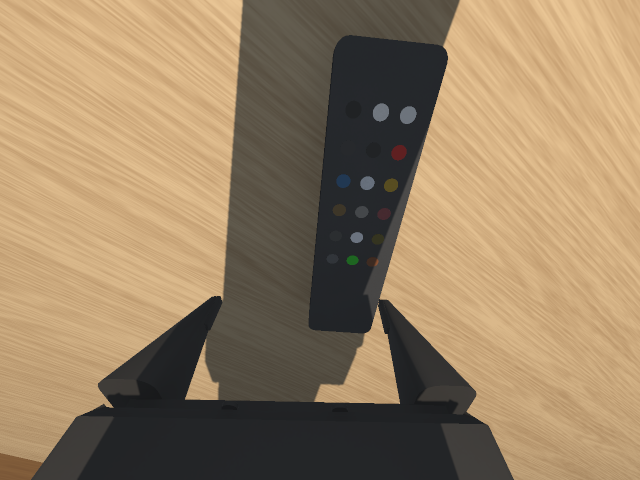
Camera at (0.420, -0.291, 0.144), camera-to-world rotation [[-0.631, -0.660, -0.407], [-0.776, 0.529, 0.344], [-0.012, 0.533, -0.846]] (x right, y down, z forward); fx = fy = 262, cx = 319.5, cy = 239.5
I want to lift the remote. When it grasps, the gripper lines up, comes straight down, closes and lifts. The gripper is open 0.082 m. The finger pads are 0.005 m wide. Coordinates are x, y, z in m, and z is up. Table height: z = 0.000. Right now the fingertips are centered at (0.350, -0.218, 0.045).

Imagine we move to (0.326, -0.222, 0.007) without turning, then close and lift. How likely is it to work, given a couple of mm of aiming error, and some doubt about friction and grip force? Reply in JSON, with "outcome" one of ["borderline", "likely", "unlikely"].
{"outcome": "likely"}

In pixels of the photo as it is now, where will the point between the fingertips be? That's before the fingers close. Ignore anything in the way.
(331, 277)

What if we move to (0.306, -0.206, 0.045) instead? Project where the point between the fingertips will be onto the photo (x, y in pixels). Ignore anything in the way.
(332, 349)

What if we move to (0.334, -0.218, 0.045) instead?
(319, 316)

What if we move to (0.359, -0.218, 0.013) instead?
(293, 254)

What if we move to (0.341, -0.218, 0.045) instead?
(310, 309)

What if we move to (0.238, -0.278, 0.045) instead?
(492, 359)

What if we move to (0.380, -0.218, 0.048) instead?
(256, 268)

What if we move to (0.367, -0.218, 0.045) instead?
(276, 280)

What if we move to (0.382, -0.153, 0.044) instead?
(175, 319)
